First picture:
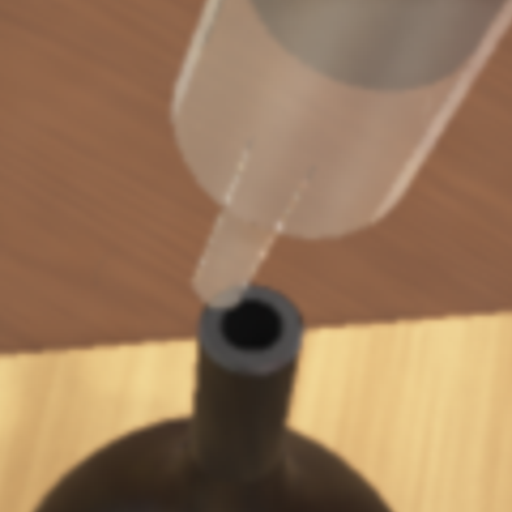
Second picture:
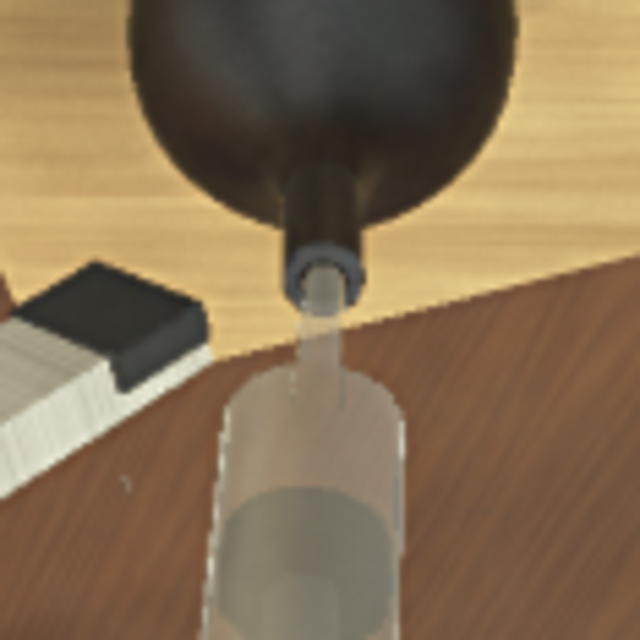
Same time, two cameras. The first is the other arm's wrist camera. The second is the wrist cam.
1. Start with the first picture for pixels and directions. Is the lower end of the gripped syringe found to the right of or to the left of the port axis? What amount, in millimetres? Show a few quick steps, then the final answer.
Tip at [217, 285], port at [251, 325]
Gap along the axis ≈ 4.3 mm
Pushed straight in, it lands at [214, 318]
Its miss has a component of 37.5 px to the left
Scale that way ≈ 13.07 px/mm
Offset = 37.5 / 13.07 = 2.9 mm
Answer: Left, 2.9 mm
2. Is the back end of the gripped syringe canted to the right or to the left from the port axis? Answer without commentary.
Right
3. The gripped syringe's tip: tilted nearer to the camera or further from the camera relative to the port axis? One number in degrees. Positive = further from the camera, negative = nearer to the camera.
4
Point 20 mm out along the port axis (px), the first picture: [274, 153]
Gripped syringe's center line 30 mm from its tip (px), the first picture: [346, 23]
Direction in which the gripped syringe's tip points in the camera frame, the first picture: [-0.20, 0.33, 0.92]
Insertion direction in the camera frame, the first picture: [0.00, 0.41, 0.91]
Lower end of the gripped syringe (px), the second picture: [324, 278]
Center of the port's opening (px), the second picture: [323, 282]
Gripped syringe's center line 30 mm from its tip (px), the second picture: [308, 513]
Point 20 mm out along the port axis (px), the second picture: [323, 394]
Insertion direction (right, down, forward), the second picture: [0.01, -0.58, 0.82]
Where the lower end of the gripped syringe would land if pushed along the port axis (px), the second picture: [324, 256]
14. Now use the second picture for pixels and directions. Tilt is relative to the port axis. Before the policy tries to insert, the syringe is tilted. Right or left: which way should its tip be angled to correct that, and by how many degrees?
Left, 3 degrees
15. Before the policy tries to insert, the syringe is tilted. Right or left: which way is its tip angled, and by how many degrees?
Right, 3 degrees
